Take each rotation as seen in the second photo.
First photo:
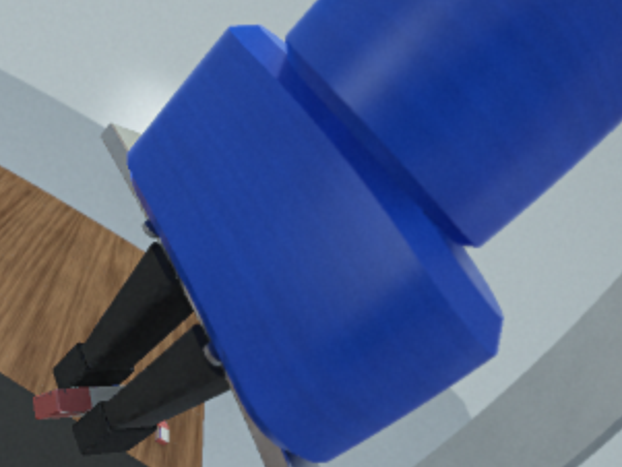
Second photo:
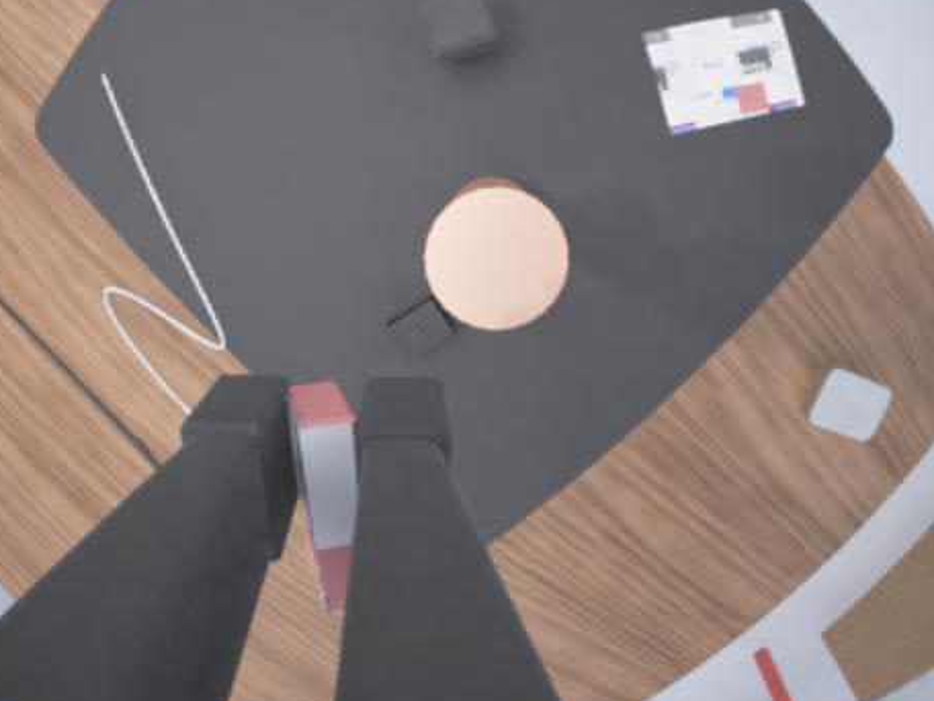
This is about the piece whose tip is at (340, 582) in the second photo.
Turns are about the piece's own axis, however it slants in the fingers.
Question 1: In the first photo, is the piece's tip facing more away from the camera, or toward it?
toward
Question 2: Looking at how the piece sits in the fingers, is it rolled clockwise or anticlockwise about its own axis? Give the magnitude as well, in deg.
anticlockwise, 18°
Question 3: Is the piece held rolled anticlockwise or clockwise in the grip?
anticlockwise
